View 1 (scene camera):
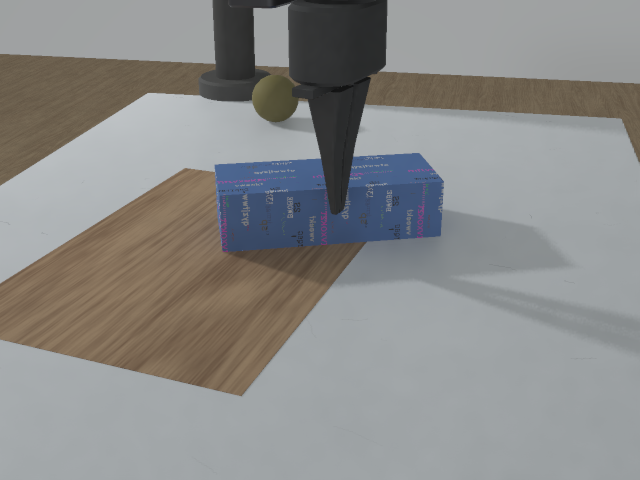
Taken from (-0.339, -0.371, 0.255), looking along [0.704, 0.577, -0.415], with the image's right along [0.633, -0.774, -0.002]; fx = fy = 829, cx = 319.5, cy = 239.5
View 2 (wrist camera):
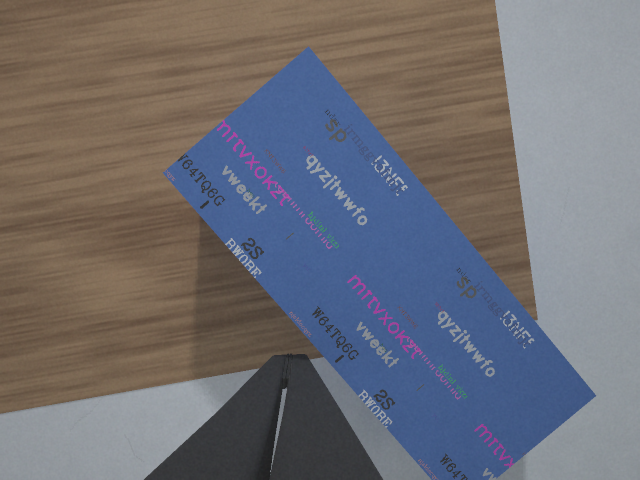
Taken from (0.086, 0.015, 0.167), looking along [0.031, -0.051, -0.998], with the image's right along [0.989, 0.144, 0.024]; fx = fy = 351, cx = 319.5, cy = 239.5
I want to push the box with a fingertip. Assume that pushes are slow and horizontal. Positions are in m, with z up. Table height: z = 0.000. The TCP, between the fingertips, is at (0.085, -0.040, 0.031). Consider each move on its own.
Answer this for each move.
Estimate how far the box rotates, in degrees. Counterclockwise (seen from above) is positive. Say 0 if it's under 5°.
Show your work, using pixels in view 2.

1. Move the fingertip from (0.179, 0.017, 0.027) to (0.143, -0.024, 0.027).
Center of mass: (375, 277)
Path: (539, 249) to (436, 335)
Looking along the push, its line passes 0.033 m left of the center of mass.
Pushing on the left turns it clockwise.
Answer: -21

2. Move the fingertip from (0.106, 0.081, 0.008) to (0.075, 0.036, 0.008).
Center of mass: (375, 277)
Path: (378, 78) to (293, 169)
Looking along the push, its line passes 0.057 m right of the center of mass.
Pushing on the right turns it counterclockwise.
Answer: 20

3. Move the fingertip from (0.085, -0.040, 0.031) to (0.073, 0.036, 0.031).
Center of mass: (375, 277)
Path: (289, 358) to (283, 162)
Looking along the push, its line passes 0.036 m left of the center of mass.
Pushing on the left turns it clockwise.
Answer: -22
